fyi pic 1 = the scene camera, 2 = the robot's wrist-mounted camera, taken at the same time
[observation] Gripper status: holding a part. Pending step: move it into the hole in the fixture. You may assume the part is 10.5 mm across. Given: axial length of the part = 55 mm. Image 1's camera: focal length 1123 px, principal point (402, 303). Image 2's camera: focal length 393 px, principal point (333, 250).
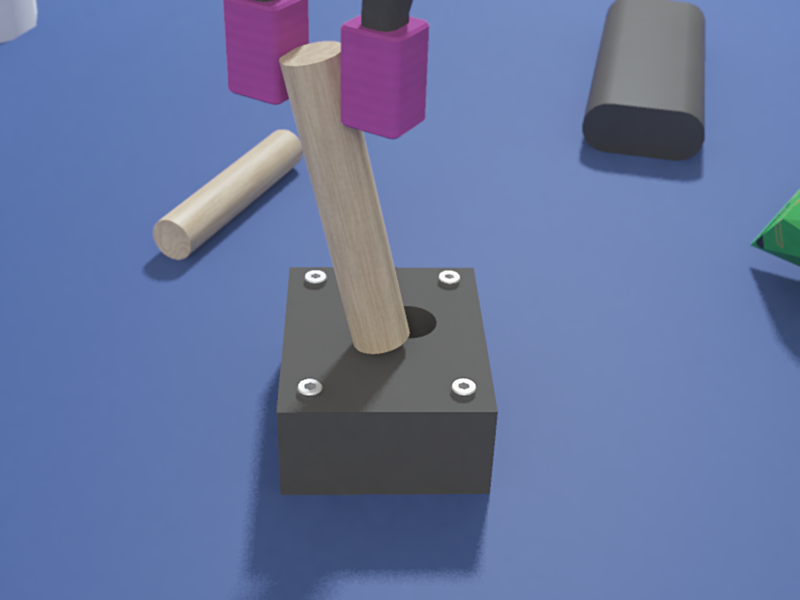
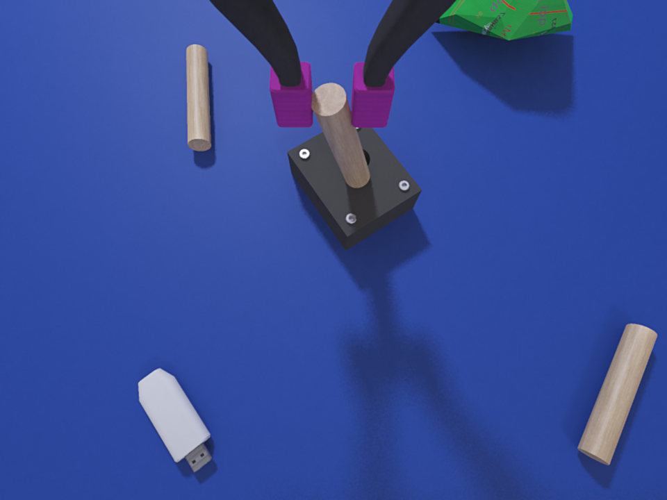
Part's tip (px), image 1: (381, 337)
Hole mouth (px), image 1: (408, 321)
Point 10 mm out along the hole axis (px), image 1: (409, 277)
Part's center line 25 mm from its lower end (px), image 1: (351, 218)
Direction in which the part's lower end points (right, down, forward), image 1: [0.19, 0.84, 0.50]
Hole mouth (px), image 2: (357, 158)
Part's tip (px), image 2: (357, 176)
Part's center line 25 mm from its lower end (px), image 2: (346, 148)
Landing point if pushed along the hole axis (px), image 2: (357, 178)
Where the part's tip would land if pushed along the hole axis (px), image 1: (381, 344)
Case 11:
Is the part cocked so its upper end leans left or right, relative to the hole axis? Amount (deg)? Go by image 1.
13° left
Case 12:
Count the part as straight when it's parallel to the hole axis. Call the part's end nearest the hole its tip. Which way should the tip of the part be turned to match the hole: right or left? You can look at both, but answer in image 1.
Left
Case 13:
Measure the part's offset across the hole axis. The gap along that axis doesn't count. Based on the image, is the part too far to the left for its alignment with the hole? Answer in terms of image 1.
Yes
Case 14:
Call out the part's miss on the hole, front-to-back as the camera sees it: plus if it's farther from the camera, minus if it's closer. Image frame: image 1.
-7.7 mm
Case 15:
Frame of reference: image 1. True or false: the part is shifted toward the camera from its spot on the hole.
True
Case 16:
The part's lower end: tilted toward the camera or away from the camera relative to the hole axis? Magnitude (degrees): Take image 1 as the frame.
3° toward
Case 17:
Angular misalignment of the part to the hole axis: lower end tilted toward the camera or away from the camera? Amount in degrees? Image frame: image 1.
3° toward
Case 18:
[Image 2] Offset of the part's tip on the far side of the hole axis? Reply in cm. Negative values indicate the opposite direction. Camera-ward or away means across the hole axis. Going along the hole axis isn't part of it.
-0.91
